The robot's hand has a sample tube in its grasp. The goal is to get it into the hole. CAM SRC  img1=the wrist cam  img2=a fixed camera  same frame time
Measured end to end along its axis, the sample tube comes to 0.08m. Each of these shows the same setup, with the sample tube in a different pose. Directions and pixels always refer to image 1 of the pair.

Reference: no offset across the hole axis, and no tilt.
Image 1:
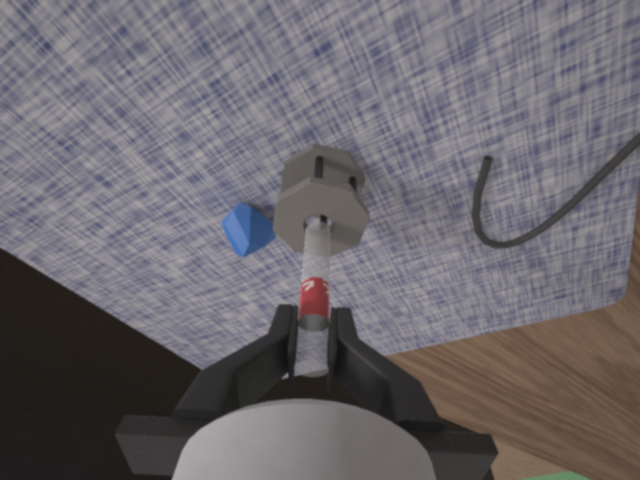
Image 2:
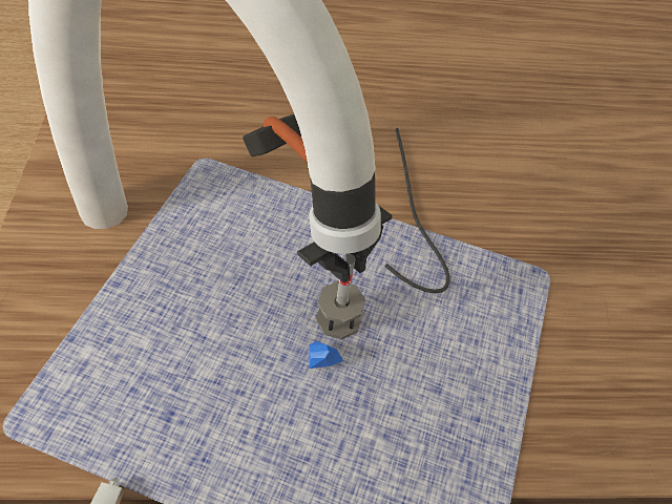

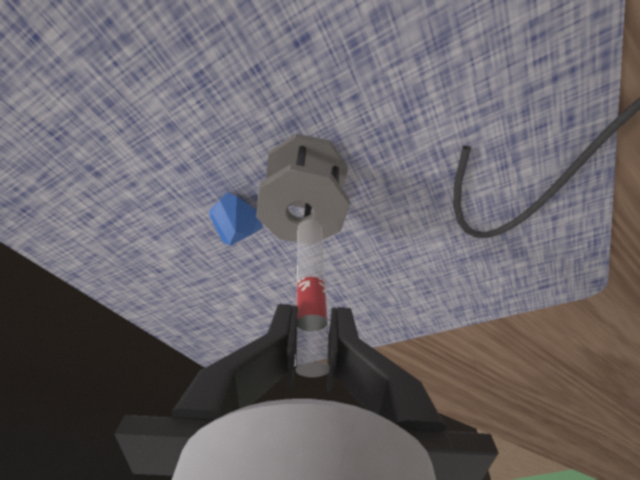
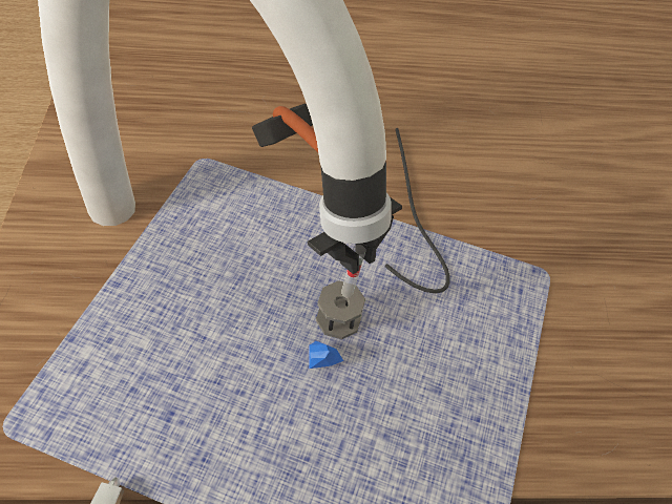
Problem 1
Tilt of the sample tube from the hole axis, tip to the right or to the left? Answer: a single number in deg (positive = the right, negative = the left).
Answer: -4.0

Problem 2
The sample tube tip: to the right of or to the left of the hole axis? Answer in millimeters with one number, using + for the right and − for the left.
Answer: 6
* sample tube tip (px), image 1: (309, 227)
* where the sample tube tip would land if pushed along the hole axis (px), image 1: (310, 213)
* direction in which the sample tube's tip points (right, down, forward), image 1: [-0.04, -0.71, 0.71]
